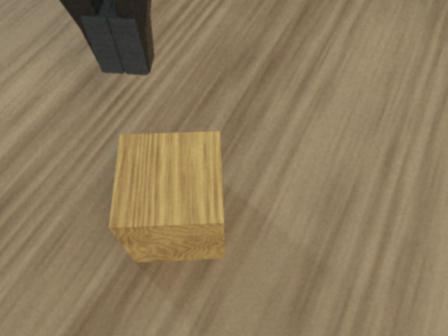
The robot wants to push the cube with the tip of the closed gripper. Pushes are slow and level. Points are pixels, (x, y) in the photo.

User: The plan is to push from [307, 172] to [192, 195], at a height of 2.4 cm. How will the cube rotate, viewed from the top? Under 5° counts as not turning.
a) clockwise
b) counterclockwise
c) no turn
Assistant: c
